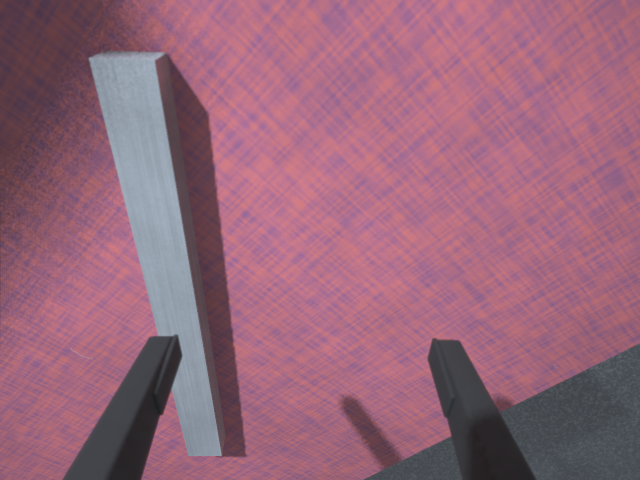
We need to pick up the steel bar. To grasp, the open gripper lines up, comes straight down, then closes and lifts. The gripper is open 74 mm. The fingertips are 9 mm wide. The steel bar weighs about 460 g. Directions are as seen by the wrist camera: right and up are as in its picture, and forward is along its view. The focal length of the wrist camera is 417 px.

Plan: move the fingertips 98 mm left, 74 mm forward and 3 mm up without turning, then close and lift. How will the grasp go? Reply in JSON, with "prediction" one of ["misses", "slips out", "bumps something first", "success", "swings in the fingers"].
{"prediction": "bumps something first"}
